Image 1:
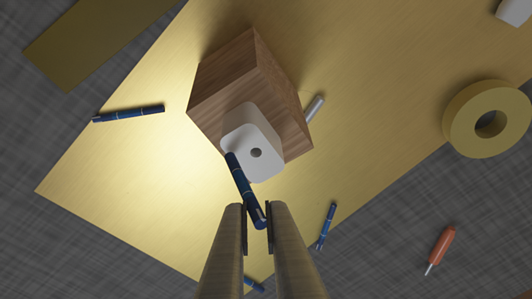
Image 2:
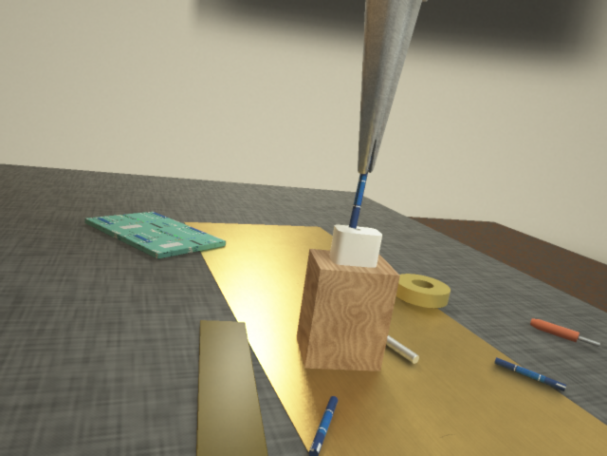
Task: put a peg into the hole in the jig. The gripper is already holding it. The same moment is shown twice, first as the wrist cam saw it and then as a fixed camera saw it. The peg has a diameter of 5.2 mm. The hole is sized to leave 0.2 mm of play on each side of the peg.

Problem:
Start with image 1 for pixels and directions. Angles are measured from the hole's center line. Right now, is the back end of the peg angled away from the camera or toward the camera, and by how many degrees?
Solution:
Toward the camera, 2.2 degrees

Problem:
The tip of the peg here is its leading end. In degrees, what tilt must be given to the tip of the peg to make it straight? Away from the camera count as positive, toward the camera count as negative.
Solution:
-2.2°
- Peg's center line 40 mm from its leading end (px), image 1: (253, 208)
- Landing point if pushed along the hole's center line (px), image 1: (229, 153)
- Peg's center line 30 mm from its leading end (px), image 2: (361, 184)
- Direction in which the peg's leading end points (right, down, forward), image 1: [-0.30, -0.47, 0.83]

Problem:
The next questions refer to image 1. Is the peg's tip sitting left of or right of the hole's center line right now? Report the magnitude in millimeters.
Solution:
Left, 12.3 mm

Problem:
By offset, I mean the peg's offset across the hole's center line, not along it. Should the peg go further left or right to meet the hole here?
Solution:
right
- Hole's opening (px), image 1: (256, 152)
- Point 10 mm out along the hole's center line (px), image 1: (256, 164)
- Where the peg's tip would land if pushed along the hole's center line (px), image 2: (351, 232)
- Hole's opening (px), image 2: (357, 229)

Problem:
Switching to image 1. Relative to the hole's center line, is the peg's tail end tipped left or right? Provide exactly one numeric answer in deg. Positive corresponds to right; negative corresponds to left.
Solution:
14.6

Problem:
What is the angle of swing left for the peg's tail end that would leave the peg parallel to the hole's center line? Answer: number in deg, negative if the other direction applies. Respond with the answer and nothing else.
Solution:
14.6
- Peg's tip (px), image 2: (352, 228)
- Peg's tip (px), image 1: (229, 156)
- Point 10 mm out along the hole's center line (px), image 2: (359, 215)
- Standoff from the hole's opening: 3.1 mm

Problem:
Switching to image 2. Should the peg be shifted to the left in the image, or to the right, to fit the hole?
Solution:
It should be shifted to the right.

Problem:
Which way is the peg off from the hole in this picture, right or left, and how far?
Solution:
Left, 3.3 mm
